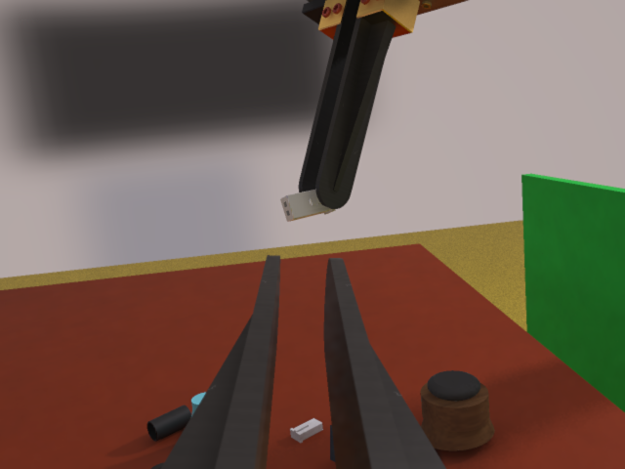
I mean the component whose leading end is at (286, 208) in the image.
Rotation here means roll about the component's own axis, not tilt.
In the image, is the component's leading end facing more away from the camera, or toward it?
Toward
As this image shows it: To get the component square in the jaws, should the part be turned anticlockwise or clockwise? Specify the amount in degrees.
18 degrees clockwise
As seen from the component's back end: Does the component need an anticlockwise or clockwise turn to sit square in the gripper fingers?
Anticlockwise
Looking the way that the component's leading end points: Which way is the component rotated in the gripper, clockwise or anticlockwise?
Clockwise
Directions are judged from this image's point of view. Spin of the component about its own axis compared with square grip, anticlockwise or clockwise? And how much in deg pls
18 degrees anticlockwise
